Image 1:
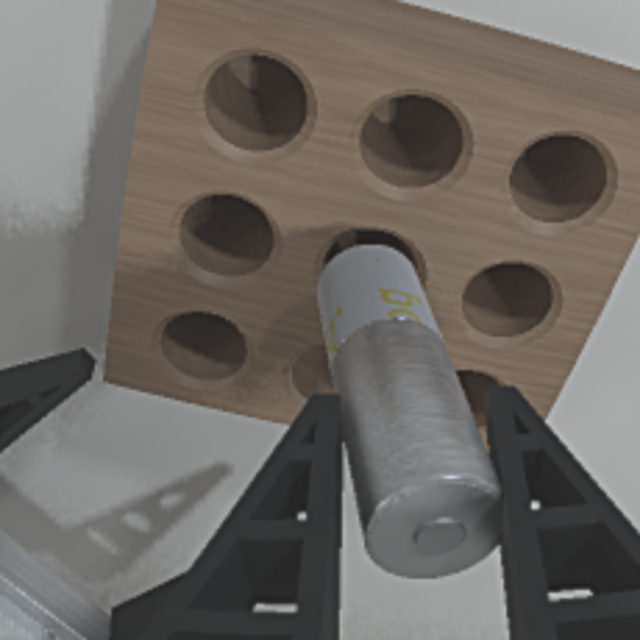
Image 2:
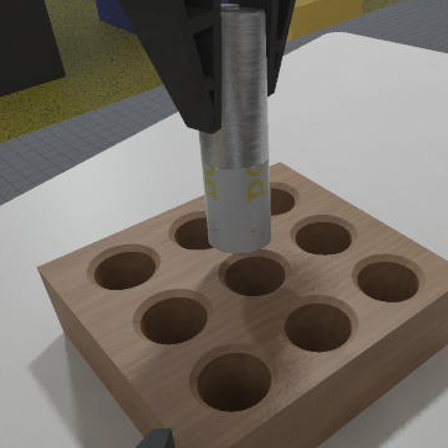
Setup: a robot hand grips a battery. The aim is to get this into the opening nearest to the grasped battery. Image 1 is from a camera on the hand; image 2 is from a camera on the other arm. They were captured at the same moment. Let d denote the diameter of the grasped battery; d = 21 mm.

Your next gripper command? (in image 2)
Swing the battery's tail end 10° toward the camera, pivoting on its tip. Move the battery 4 mm right and 3 mm toward the camera. Then push it straight in.
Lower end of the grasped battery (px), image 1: x=367, y=288
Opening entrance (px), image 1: x=369, y=275
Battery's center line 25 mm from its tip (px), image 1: x=387, y=356
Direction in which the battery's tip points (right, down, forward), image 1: [-0.16, -0.38, 0.91]
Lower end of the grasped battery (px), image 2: x=240, y=239
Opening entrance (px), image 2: x=254, y=271
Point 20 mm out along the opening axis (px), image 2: x=251, y=224
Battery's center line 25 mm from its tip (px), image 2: x=236, y=168
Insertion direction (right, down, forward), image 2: [0.00, 0.75, 0.66]
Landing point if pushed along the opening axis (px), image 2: x=242, y=266
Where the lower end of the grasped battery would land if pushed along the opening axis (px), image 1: x=368, y=256
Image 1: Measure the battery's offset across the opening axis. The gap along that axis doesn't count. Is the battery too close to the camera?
Yes.
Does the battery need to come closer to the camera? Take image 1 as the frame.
No.
